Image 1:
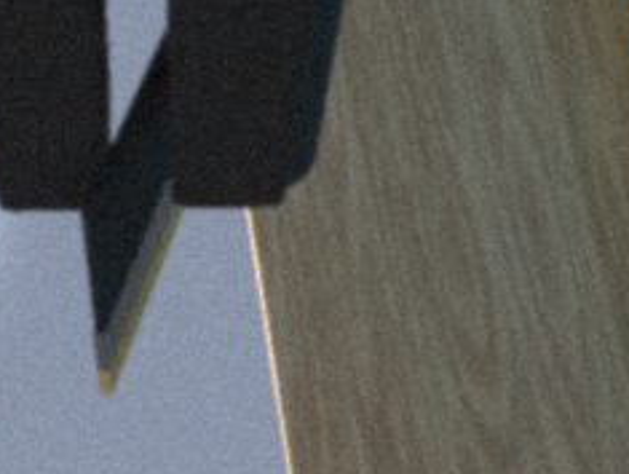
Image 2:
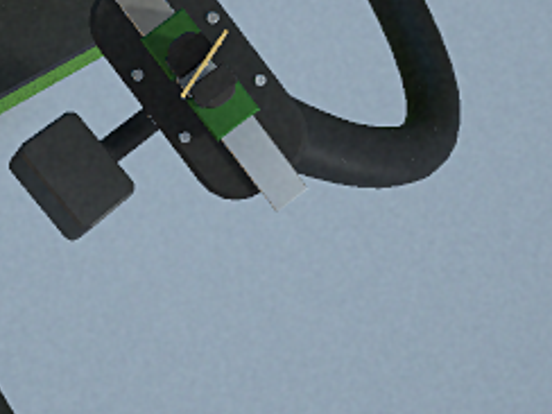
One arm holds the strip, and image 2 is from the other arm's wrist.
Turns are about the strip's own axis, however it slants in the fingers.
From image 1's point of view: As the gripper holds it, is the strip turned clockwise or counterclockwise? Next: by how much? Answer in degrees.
clockwise, 19 degrees
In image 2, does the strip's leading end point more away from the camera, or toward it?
toward
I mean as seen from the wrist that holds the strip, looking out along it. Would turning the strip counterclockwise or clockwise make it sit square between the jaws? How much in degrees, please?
counterclockwise, 19 degrees
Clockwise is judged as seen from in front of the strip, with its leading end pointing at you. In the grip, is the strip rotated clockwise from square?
no
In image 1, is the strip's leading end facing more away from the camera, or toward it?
away
